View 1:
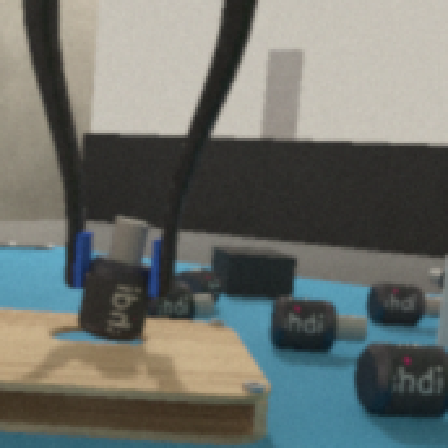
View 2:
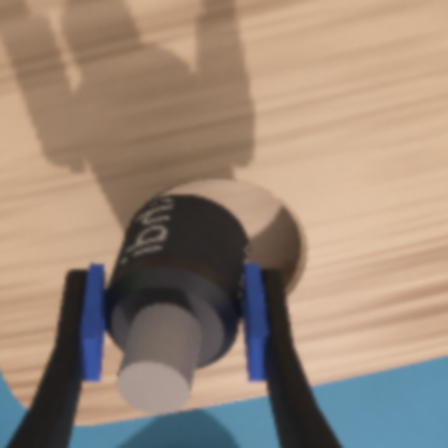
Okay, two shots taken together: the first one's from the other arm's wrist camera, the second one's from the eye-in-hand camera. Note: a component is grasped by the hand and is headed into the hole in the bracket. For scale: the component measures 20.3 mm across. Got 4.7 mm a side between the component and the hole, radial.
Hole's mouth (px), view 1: x=99, y=334
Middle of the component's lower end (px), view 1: x=108, y=334
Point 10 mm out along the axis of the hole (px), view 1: x=101, y=303
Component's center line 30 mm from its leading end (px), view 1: x=129, y=237
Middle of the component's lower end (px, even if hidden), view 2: x=189, y=239
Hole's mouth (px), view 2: x=214, y=257
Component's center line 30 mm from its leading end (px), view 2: x=158, y=364
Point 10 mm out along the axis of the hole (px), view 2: x=216, y=294
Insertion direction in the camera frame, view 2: [0.00, -0.44, 0.90]
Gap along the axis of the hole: 1.6 mm
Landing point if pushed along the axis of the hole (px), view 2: x=189, y=233
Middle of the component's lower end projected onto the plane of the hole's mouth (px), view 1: x=108, y=339
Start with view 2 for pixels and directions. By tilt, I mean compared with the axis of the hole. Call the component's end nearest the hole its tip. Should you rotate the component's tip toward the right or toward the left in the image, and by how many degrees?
Toward the left, 9°
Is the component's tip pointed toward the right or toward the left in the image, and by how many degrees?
Toward the right, 9°
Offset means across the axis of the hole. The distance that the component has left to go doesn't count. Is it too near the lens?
Yes
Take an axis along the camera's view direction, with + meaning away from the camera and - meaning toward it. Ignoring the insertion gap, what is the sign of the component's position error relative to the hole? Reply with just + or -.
-
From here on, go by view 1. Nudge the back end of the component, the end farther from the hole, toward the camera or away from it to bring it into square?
Away from it
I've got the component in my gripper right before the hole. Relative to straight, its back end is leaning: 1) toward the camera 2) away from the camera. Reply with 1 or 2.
1
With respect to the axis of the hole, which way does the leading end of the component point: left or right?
Left
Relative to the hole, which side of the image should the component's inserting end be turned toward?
Right
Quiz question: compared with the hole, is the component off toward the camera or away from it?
Toward it
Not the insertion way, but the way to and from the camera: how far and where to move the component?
6.0 mm farther from the camera
